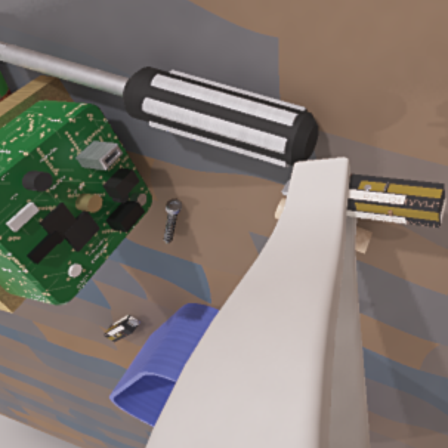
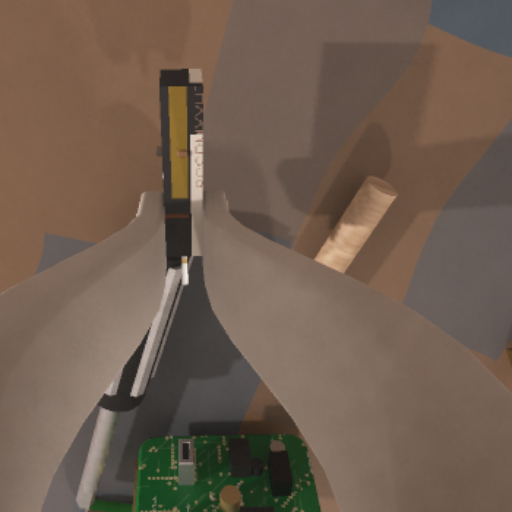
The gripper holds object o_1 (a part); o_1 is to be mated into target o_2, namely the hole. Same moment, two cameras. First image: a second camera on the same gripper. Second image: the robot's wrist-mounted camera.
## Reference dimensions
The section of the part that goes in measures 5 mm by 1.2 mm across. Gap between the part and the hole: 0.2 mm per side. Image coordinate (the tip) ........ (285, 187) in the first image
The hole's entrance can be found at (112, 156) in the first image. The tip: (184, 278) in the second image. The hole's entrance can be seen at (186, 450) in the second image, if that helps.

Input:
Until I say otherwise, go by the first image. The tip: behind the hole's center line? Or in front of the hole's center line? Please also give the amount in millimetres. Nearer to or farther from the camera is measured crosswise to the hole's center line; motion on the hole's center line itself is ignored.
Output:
In front, 2 mm
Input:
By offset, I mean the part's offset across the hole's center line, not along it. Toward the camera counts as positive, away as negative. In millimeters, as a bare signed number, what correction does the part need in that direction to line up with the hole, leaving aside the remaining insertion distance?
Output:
-2
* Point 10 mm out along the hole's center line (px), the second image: (185, 428)
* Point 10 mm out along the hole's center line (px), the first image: (136, 159)
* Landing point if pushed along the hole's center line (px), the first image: (104, 164)
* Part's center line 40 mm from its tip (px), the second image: (181, 108)
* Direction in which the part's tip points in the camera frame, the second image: [0.01, 0.83, 0.55]
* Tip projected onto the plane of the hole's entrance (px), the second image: (186, 461)
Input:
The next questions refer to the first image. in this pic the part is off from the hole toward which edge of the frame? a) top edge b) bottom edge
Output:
b
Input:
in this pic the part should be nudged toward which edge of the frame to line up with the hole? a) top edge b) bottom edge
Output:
a
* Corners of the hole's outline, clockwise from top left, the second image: (183, 442), (188, 442), (189, 458), (183, 458)
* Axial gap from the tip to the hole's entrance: 67 mm
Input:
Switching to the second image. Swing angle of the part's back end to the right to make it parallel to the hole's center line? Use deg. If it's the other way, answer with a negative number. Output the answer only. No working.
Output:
1
